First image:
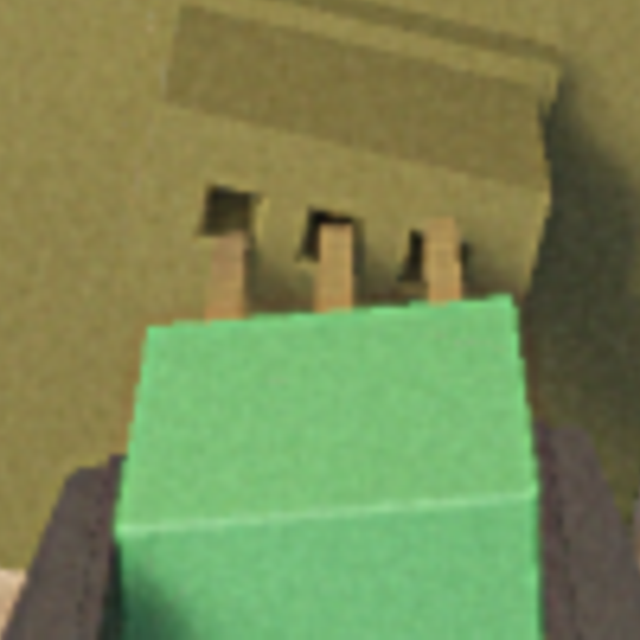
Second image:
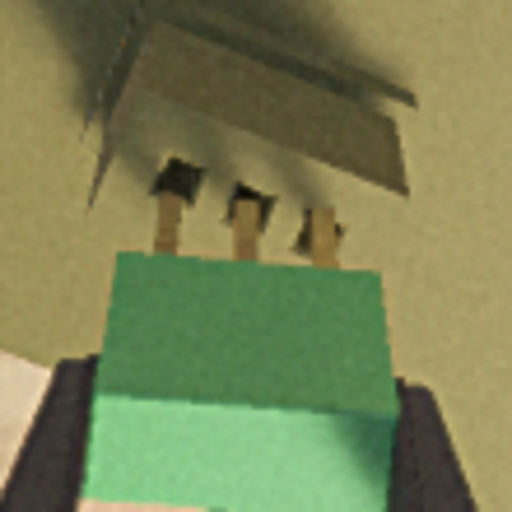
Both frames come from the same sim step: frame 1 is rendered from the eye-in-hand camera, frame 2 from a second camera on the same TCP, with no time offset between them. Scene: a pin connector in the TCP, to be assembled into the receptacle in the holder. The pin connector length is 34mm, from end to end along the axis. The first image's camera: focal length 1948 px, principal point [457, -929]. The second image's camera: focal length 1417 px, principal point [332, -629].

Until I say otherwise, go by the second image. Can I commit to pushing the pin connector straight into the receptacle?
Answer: No. Roll the pin connector 17 deg clockwise, as seen from its rear end. Then guide it straight in.
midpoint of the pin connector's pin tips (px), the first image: [336, 242]
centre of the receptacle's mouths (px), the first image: [332, 243]
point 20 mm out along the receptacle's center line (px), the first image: [328, 425]
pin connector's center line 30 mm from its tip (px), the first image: [331, 538]
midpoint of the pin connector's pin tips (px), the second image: [246, 212]
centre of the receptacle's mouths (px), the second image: [248, 209]
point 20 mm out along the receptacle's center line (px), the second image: [247, 339]
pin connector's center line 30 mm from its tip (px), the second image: [241, 424]
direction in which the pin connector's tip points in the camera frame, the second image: [-0.05, 0.00, 1.00]
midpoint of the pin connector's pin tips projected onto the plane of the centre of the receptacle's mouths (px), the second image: [246, 211]
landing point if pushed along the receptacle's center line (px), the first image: [336, 240]
